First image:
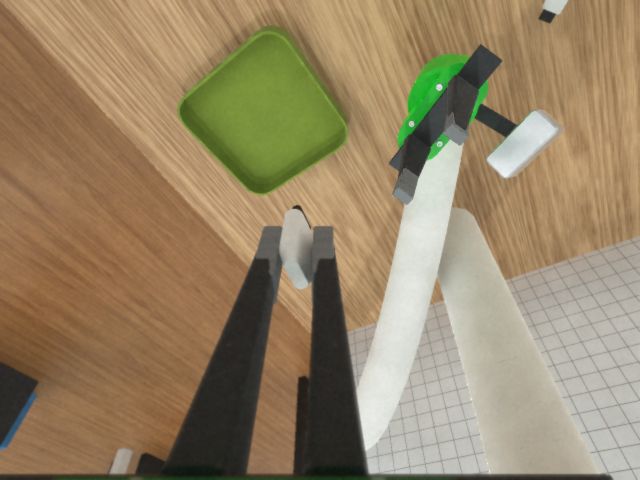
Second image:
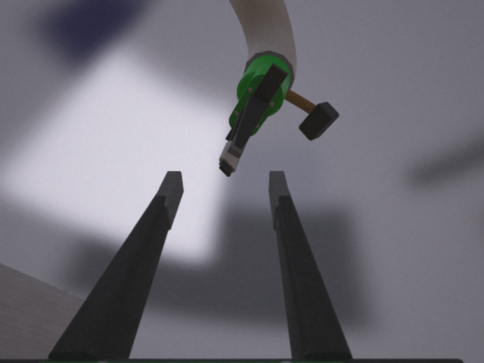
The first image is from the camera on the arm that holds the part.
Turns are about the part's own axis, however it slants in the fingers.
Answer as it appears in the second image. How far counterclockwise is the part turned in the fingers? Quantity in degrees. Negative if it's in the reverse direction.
-22
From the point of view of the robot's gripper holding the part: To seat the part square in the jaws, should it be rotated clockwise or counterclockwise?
Clockwise
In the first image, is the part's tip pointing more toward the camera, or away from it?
Away
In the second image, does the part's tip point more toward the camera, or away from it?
Toward
